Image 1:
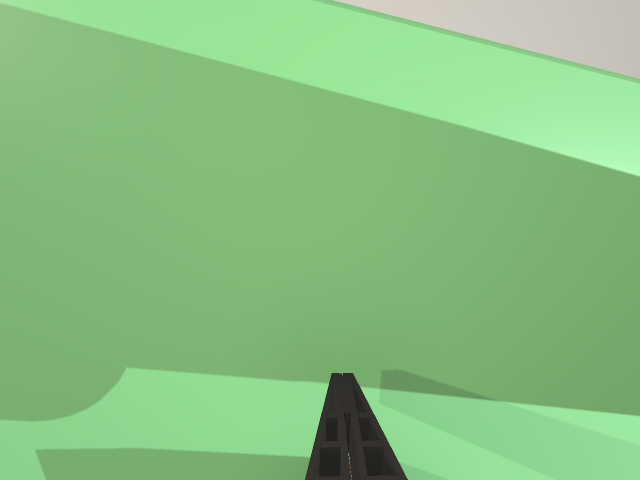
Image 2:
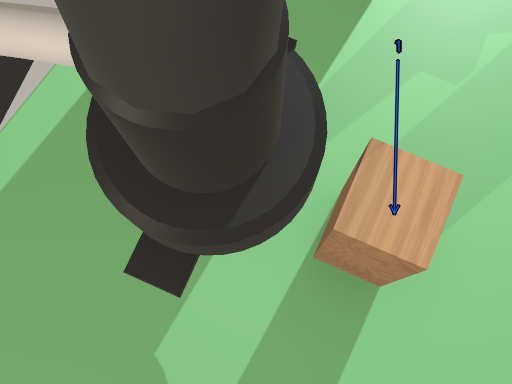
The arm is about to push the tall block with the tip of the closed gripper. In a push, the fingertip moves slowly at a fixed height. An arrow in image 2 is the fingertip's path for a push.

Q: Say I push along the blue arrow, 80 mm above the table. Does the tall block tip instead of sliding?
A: Yes

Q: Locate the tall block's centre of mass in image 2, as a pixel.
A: (376, 222)
